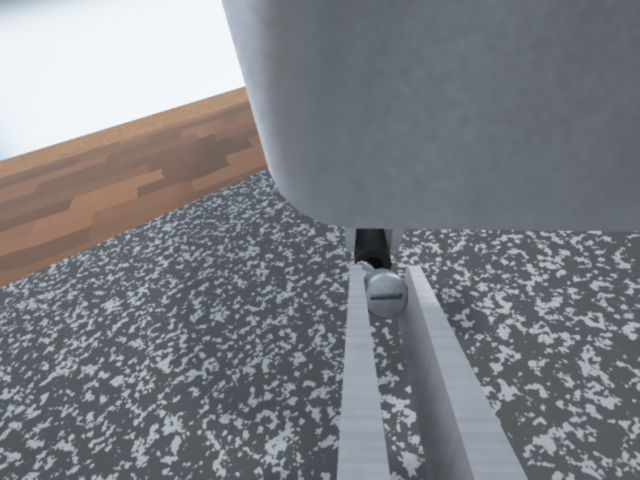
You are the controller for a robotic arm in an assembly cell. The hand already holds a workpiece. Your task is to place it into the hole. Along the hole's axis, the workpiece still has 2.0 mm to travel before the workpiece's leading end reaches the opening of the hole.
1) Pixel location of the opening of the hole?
(373, 264)
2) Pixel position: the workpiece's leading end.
(362, 270)
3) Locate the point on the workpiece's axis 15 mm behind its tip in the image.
(374, 283)
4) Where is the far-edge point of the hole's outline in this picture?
(374, 272)
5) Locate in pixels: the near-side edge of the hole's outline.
(372, 256)
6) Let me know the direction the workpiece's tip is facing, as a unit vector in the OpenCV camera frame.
[-0.07, -0.11, 0.99]
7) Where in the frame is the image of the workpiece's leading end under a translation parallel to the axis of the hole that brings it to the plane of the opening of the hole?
(361, 265)
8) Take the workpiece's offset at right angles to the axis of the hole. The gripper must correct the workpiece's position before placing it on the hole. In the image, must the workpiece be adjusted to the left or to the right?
To the right
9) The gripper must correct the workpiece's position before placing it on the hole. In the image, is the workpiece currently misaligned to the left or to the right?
To the left
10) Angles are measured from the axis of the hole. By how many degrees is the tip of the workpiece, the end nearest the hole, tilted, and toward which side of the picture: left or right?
9° to the left
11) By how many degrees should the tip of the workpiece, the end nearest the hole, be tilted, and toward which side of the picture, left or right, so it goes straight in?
9° to the right
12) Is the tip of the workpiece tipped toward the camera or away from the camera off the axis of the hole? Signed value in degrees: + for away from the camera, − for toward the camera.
25
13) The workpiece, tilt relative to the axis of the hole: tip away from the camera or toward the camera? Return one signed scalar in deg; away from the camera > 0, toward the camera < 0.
25
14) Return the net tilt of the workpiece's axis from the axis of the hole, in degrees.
27°
